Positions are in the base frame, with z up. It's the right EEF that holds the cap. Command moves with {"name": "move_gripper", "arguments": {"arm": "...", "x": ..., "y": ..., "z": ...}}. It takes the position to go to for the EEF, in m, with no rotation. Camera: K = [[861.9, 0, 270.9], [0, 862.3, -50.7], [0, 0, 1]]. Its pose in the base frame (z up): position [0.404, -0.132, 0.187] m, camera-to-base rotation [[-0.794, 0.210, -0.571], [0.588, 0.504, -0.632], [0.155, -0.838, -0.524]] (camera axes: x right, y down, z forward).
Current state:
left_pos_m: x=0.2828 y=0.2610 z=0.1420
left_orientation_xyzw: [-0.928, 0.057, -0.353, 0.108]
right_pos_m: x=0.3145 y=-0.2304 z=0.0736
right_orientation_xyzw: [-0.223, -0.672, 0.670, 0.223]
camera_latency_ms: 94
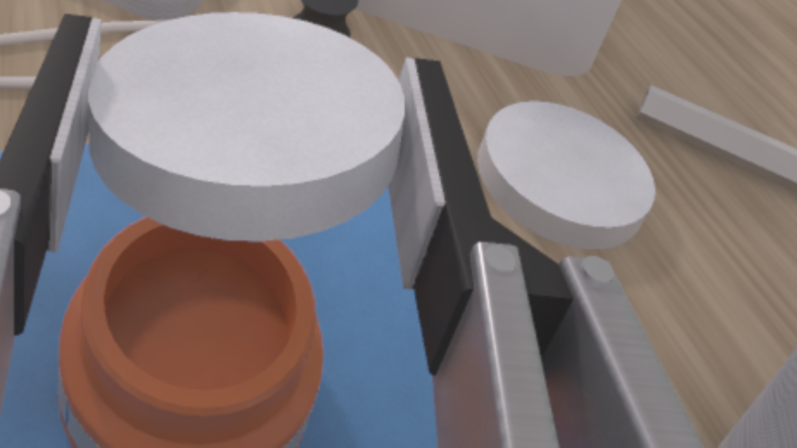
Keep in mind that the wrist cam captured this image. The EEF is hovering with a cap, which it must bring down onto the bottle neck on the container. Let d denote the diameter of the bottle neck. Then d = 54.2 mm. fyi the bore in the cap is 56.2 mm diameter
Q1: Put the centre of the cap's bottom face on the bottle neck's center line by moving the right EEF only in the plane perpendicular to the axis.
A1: {"name": "move_gripper", "arguments": {"arm": "right", "x": 0.3152, "y": -0.2336, "z": 0.0736}}
